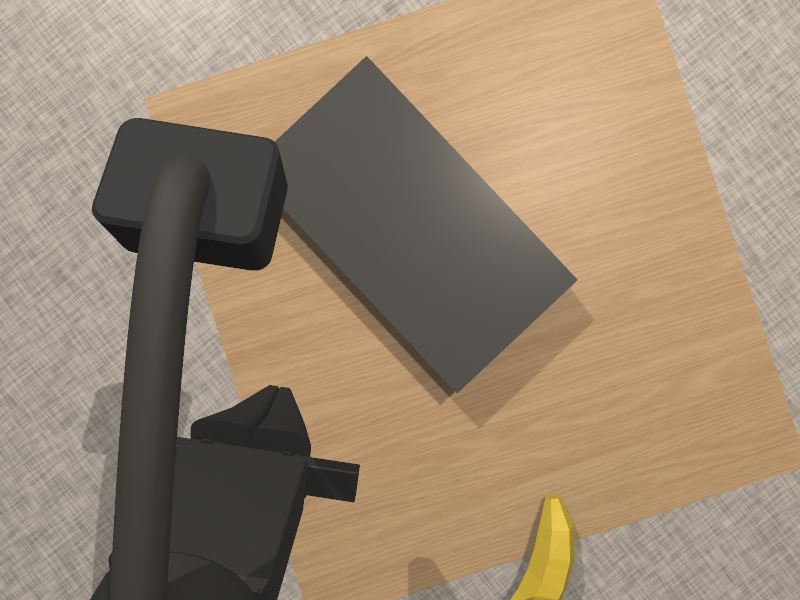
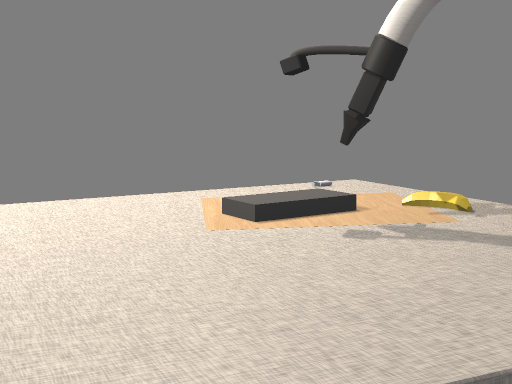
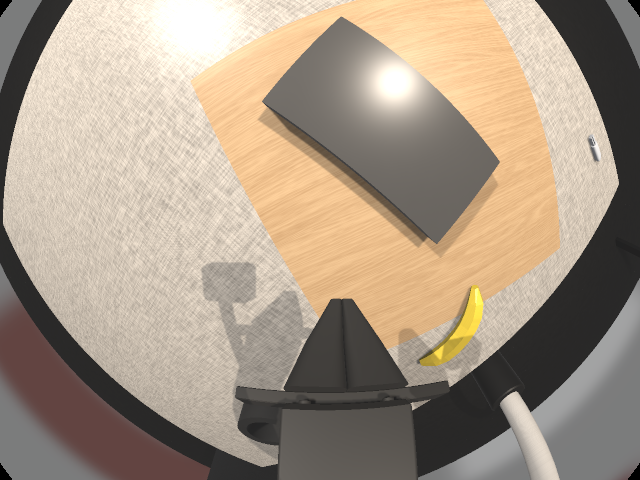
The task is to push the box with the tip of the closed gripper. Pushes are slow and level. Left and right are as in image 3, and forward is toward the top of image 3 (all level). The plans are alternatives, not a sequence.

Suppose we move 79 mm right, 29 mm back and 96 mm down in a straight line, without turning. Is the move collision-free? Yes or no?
Yes

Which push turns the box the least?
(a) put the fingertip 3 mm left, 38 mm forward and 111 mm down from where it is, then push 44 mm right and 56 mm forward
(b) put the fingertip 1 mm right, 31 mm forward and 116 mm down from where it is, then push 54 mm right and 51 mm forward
(a)

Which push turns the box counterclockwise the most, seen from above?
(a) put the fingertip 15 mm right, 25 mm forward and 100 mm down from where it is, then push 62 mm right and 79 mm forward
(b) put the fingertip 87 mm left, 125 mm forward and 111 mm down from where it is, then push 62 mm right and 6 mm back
(a)

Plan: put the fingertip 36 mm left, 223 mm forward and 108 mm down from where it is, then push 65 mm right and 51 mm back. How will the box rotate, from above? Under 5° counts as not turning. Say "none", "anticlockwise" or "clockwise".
clockwise

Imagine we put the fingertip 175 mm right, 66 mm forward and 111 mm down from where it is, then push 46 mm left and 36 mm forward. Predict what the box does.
It slides, and turns counterclockwise by about 5° (seen from above).

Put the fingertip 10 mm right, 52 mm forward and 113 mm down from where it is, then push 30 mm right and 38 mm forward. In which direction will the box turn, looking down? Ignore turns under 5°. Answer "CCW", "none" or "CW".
none

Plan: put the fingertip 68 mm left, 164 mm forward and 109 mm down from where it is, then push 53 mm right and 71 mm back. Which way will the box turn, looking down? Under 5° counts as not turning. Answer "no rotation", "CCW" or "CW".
CCW

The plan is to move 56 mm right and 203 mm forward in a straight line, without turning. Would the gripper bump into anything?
No.

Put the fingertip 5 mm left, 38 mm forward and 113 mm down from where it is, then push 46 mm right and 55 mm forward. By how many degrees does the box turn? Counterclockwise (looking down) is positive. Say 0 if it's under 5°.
0

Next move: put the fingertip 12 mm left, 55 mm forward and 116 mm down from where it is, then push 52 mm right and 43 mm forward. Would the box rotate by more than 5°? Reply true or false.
false
